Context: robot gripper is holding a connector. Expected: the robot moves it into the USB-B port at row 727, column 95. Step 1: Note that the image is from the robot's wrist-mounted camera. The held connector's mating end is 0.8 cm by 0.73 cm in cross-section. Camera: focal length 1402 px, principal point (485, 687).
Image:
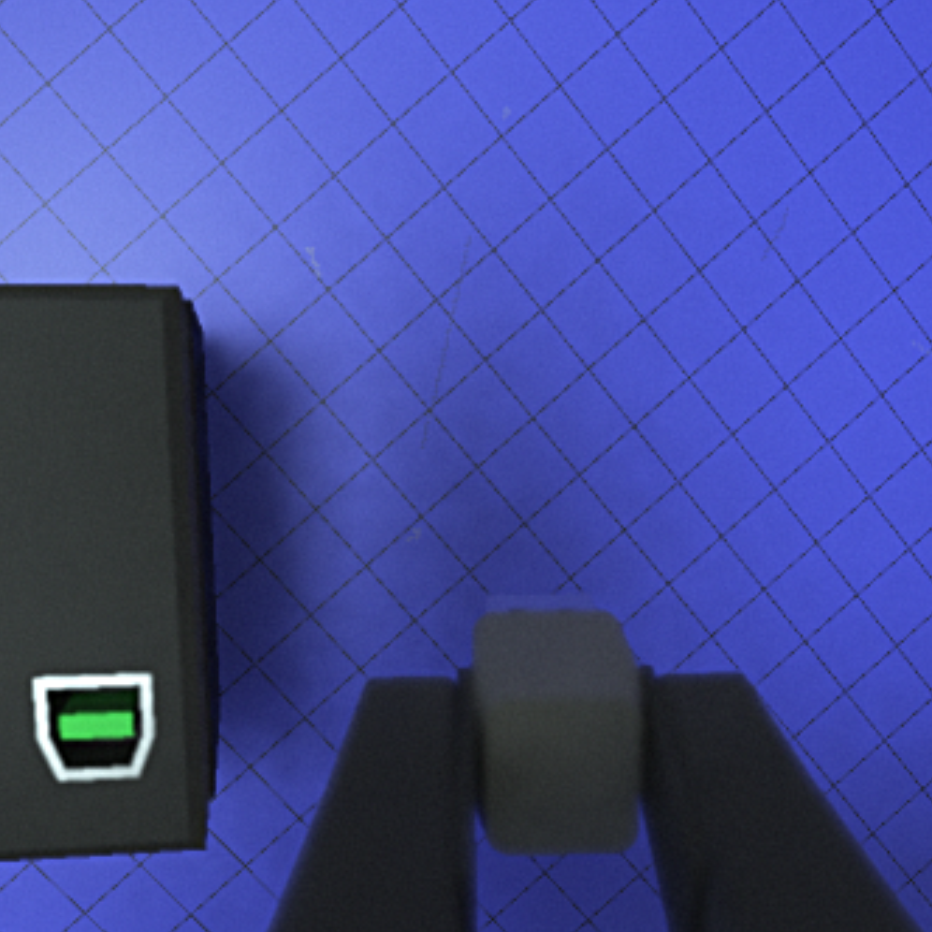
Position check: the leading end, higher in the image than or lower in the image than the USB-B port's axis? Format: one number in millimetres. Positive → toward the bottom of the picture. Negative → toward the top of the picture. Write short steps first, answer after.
Leading end at (538, 639), USB-B port at (95, 727)
Gap along the axis ≈ 24.5 mm
Pushed straight in, it lands at (484, 600)
Its miss has a component of 115.5 px toward the top of the picture
Scale that way ≈ 10.55 px/mm
Offset = 115.5 / 10.55 = 10.9 mm
=> -10.9
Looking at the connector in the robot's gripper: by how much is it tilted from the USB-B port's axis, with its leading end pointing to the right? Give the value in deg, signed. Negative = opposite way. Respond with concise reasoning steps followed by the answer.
Leading end at (538, 639)
20 mm back along its center line: (553, 723)
If it were straight, that would be at (602, 686)
The difference has a component of 47.8 px to the left
At about 15.16 px/mm, that's 47.8 / 15.16 = 3.2 mm
Its rear end leans asin(3.2 / 20) = 9° that way, so its leading end points to the right
=> 9
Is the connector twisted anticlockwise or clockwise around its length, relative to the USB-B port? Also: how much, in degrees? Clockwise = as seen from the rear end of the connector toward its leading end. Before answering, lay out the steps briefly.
Across its leading end, its midline runs from (487, 640) to (589, 638)
Matched to the USB-B port, that would run from (487, 639) to (589, 639)
So it's rolled about 1° anticlockwise
=> anticlockwise, 1 deg
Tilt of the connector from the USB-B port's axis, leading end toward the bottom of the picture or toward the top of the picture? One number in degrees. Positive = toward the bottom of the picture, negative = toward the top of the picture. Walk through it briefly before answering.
Leading end at (538, 639)
20 mm back along its center line: (553, 723)
If it were straight, that would be at (602, 686)
The difference has a component of 37.1 px toward the bottom of the picture
At about 15.25 px/mm, that's 37.1 / 15.25 = 2.4 mm
Its rear end leans asin(2.4 / 20) = 7° that way, so its leading end points toward the top of the picture
=> -7
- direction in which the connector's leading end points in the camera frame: [-0.01, -0.30, 0.95]
